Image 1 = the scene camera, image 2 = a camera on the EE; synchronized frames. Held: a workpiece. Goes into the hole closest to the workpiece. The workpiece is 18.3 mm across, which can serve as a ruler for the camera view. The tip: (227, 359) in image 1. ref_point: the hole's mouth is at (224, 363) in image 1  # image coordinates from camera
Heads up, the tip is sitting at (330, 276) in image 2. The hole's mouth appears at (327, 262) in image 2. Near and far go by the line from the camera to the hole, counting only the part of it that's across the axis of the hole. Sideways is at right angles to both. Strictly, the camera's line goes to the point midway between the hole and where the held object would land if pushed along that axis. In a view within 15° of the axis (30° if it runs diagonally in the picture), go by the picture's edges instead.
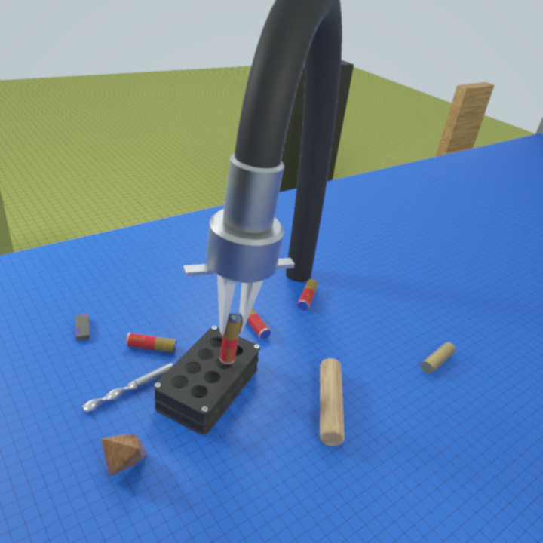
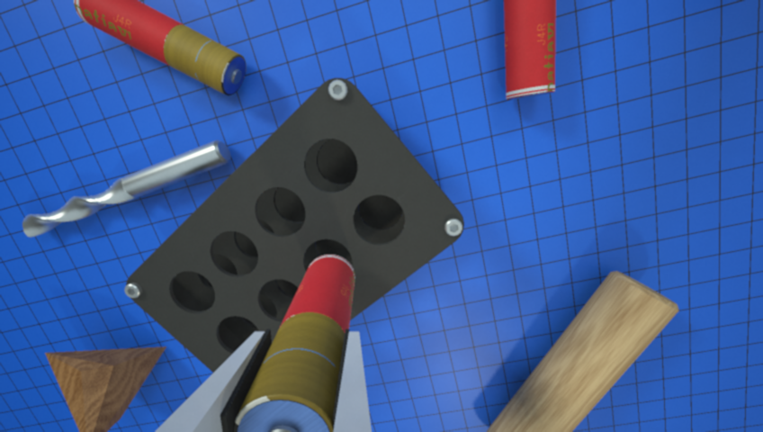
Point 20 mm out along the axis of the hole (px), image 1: (225, 351)
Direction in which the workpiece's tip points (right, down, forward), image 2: [0.00, -0.26, 0.97]
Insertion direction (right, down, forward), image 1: [-0.10, 0.82, 0.56]
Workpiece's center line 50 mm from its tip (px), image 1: (232, 327)
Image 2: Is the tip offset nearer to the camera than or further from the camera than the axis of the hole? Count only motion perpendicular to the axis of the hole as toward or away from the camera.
Further
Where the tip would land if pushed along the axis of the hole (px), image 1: (226, 363)
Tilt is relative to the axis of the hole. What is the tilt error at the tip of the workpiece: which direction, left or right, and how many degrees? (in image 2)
Left, 3.2°
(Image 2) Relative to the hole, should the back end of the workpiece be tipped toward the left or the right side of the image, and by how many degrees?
Toward the left side, 3.2 degrees
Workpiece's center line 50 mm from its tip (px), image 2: (302, 375)
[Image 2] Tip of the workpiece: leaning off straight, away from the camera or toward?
Away
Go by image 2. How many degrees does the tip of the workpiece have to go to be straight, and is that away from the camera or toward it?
1.5°, toward the camera
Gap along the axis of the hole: 8.2 mm
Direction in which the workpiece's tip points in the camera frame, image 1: [-0.16, 0.83, 0.54]
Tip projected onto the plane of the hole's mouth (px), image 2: (334, 267)
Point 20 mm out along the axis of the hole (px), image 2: (316, 286)
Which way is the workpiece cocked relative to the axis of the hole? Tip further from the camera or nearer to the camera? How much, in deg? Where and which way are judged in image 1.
Nearer, 1.2 degrees
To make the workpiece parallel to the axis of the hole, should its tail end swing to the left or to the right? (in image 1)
Left
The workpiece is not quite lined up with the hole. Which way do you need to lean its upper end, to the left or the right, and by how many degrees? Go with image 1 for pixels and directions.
To the left, 3.3°
